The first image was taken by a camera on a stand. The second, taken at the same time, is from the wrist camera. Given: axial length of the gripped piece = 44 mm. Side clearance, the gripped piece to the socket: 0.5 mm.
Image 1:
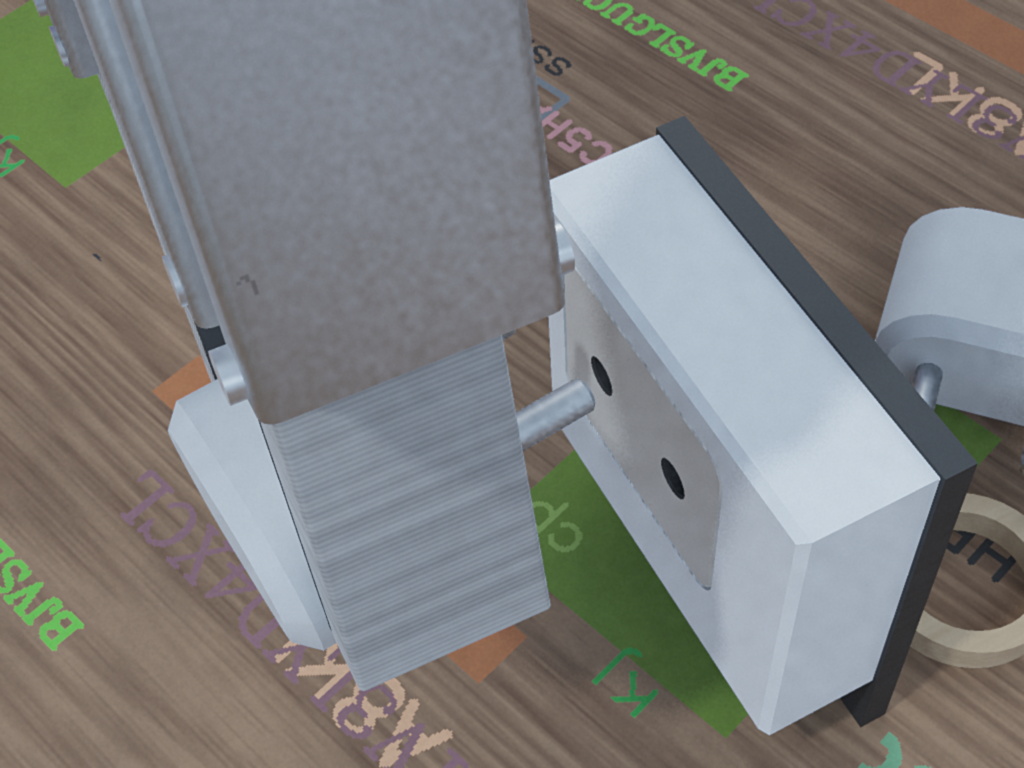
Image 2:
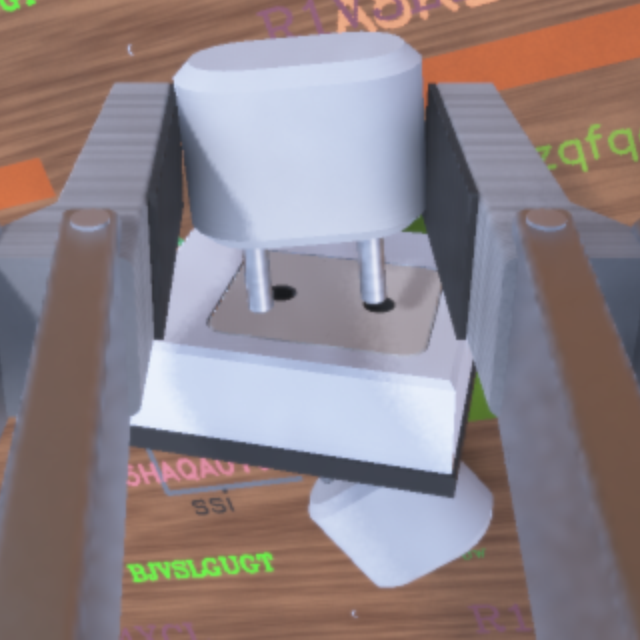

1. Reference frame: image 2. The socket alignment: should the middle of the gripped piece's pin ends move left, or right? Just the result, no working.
right

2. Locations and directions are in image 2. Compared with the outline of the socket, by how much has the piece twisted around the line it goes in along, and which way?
Anticlockwise, 16°.

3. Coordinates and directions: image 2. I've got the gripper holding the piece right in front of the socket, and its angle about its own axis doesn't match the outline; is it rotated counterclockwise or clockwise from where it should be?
It's rotated 16° counterclockwise from where it should be.

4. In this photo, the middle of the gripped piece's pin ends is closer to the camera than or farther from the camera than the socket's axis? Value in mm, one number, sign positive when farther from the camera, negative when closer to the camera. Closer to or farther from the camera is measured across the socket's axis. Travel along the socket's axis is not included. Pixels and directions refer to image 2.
-20.9

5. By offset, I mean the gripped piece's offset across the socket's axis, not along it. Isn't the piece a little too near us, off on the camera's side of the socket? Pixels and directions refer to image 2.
Yes

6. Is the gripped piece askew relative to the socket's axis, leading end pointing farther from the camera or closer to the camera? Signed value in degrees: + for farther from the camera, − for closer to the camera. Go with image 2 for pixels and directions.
-3

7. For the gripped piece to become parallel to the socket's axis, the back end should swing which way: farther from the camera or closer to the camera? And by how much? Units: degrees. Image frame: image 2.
3° closer

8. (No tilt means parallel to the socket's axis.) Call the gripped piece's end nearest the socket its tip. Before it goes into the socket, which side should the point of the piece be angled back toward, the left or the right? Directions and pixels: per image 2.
It should be angled back toward the left.

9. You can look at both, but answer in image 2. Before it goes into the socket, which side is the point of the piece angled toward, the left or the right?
It's angled toward the right.
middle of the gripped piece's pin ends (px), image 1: [547, 353]
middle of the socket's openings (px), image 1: [636, 426]
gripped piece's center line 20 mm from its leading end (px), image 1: [406, 432]
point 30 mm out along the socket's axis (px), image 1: [435, 520]
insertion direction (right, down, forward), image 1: [0.89, -0.40, 0.23]
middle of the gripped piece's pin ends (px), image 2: [317, 303]
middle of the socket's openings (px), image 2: [329, 298]
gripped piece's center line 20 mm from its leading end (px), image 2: [308, 193]
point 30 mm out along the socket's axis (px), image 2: [328, 153]
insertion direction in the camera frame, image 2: [0.03, 0.92, 0.40]
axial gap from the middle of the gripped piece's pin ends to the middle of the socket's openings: 11.4 mm
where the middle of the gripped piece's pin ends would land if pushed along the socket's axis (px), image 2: [318, 361]
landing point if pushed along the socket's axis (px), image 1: [628, 317]
